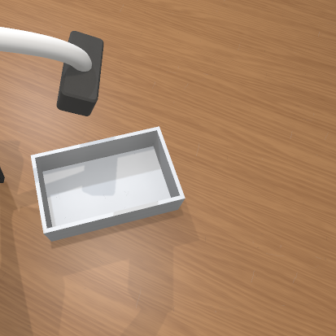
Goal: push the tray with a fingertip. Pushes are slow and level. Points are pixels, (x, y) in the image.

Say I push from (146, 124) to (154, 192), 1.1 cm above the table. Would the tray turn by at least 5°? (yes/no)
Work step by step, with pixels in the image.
In the image, it goes mostly down.
The center of mass is at (106, 185).
The push's line passes right of the center of mass.
Pushing down, right of the center of mass, turns it clockwise.
Answer: yes
